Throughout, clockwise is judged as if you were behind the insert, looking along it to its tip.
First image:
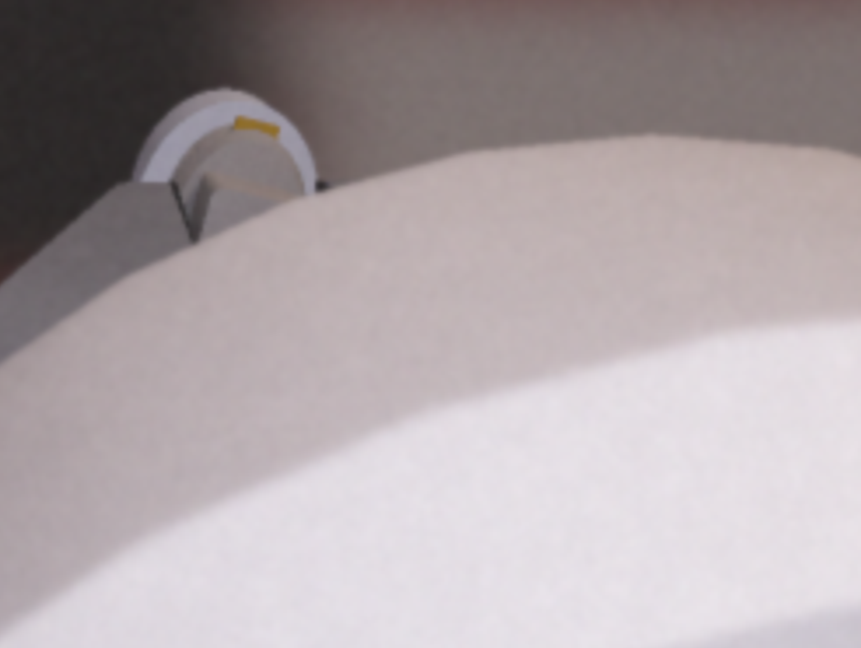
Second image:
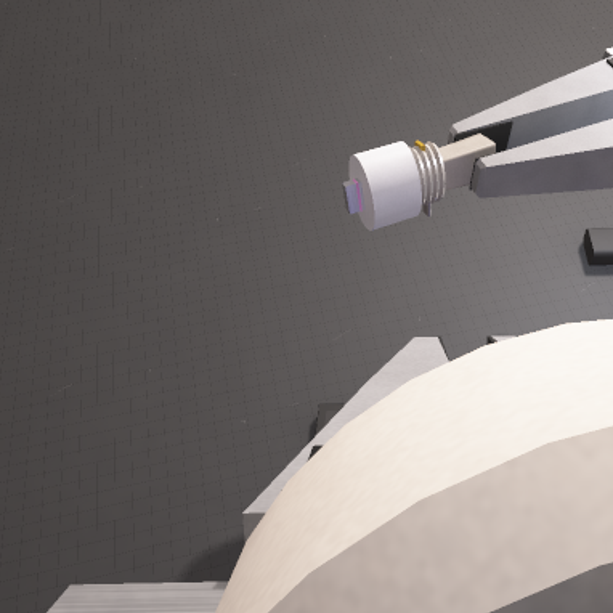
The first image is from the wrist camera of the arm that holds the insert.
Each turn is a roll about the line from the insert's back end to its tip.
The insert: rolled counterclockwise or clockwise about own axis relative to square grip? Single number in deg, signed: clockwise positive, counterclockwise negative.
15
